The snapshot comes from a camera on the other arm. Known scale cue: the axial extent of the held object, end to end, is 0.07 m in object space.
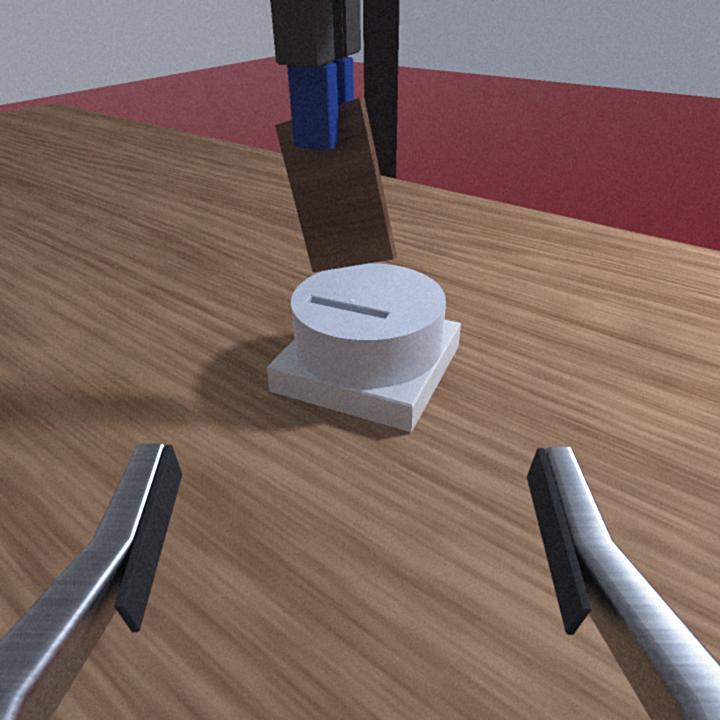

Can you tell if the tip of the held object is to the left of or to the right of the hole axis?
right

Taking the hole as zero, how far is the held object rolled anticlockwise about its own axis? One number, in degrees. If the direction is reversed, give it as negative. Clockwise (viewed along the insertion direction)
1

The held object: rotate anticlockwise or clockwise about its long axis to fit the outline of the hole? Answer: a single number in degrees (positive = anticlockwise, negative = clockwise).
-1

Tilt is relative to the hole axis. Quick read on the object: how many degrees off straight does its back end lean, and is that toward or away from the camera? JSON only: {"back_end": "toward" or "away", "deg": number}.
{"back_end": "away", "deg": 18}

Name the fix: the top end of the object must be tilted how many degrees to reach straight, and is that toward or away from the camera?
18 degrees toward the camera

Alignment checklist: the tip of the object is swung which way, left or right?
right

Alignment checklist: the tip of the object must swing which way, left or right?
left

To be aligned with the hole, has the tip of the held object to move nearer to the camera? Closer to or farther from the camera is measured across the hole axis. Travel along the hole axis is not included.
no

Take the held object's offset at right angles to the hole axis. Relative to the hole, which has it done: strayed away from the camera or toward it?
toward

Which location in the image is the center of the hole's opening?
(346, 306)

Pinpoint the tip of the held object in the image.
(353, 265)

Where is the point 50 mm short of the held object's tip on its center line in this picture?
(328, 158)

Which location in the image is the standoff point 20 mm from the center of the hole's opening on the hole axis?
(345, 272)

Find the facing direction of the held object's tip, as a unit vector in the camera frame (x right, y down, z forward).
[0.22, 0.93, 0.29]

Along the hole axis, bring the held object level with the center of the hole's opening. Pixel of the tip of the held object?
(355, 317)

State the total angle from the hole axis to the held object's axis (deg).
22°
